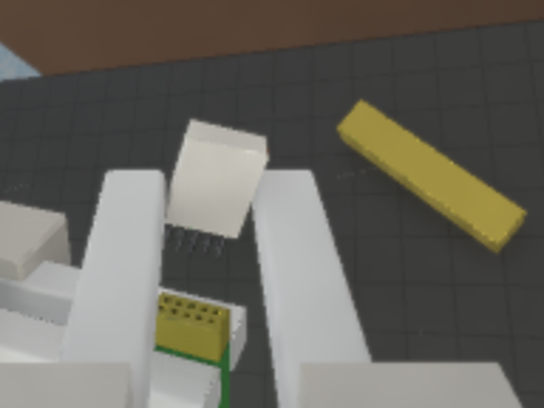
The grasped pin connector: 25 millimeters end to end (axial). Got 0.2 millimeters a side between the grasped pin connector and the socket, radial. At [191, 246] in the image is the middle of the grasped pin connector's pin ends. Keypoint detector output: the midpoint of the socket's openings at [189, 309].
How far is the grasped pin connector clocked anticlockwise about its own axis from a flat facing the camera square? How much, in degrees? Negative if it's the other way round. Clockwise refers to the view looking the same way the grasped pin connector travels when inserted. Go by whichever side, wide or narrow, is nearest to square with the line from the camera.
11.4
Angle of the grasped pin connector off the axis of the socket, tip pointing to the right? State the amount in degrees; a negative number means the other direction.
-15.2
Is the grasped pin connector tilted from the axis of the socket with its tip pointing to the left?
Yes
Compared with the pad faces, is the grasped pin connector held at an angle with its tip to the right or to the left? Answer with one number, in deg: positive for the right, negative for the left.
-15.4
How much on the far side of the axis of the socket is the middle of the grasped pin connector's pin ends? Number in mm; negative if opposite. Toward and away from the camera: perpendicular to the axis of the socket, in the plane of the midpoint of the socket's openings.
1.6
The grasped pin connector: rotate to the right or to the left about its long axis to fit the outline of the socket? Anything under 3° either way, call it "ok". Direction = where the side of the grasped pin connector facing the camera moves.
Left
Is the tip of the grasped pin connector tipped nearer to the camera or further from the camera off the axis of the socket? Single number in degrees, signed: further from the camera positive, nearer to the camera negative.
6.1
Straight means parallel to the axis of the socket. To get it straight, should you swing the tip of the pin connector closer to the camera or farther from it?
closer
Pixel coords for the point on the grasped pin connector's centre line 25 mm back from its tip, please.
[228, 138]
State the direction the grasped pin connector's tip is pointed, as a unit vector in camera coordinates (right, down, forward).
[-0.26, 0.84, 0.48]
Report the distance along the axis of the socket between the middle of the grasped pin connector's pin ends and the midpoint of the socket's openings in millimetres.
13.7 mm
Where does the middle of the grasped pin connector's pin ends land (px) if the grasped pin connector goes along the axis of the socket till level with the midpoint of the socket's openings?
[192, 304]
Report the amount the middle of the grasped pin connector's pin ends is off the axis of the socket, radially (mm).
1.7 mm
